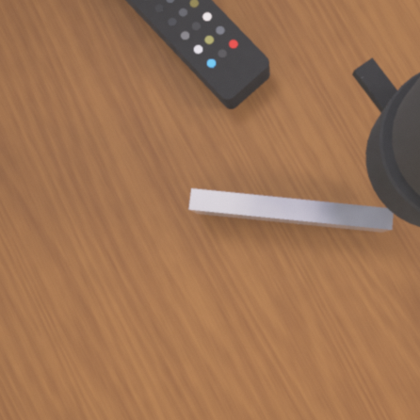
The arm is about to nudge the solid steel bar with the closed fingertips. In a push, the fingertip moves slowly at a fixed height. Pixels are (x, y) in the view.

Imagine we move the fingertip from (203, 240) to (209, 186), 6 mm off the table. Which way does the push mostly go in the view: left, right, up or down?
up

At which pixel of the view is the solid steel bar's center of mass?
(290, 211)

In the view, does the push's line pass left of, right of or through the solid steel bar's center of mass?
Left of it

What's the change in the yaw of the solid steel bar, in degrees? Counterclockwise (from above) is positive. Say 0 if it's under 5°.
-20
